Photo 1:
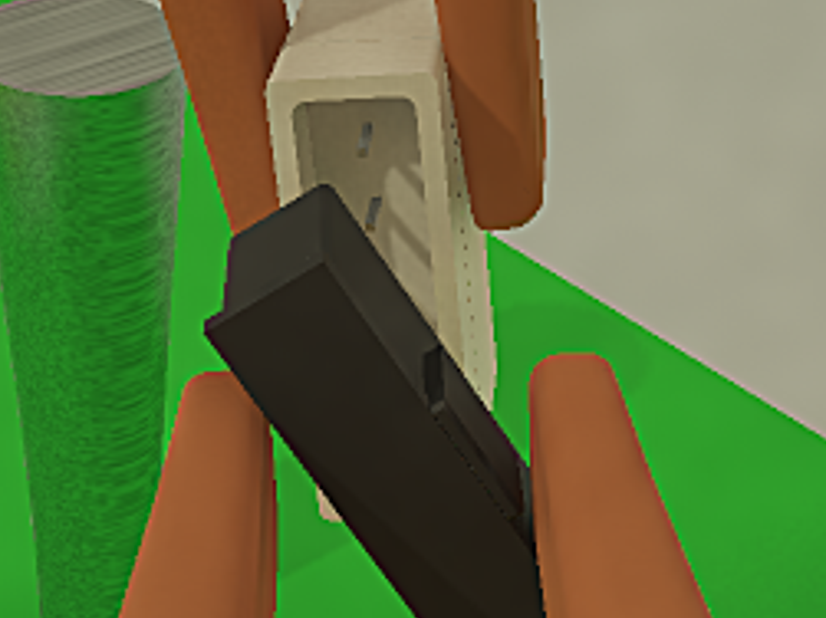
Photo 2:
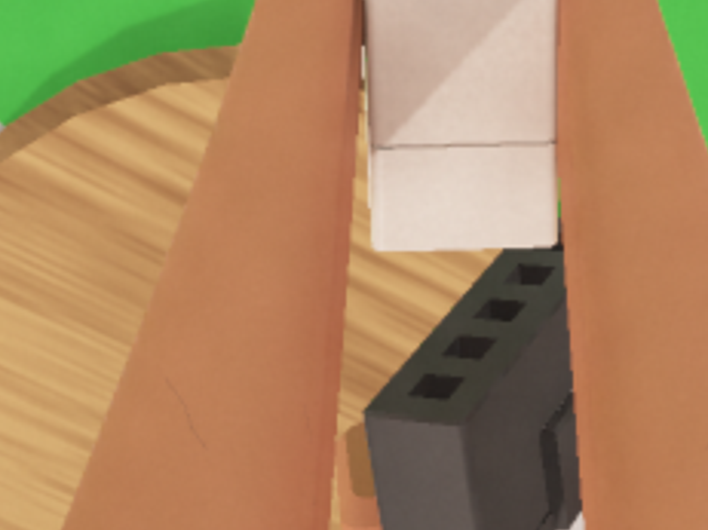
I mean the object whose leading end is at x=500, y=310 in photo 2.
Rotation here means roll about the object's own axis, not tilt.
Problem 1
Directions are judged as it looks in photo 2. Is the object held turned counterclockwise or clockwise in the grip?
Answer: Clockwise
